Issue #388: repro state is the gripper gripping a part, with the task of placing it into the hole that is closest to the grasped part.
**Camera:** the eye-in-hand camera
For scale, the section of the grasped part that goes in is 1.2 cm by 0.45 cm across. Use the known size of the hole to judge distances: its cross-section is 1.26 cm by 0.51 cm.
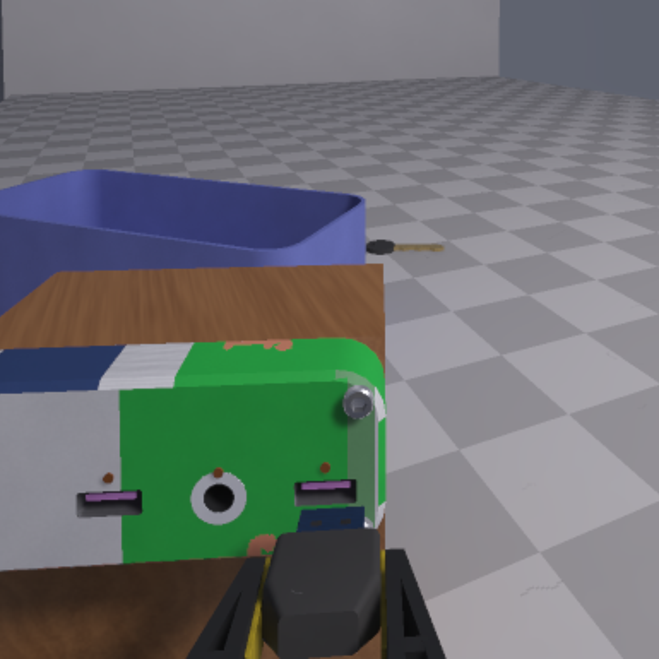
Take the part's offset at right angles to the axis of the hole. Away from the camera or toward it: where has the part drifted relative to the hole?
Toward it
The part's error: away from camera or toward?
Toward the camera.
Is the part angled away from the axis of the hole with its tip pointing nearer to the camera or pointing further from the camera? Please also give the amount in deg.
further, 15°
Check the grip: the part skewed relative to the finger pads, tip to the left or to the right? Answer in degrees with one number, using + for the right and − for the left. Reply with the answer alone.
0
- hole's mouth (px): [325, 492]
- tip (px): [332, 520]
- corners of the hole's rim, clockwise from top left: [293, 482], [356, 478], [356, 503], [294, 506]
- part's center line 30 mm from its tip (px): [319, 627]
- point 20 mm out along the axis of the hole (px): [316, 579]
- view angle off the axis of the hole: 37°
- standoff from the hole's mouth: 9 mm
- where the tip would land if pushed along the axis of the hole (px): [335, 487]
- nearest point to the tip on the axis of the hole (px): [321, 526]
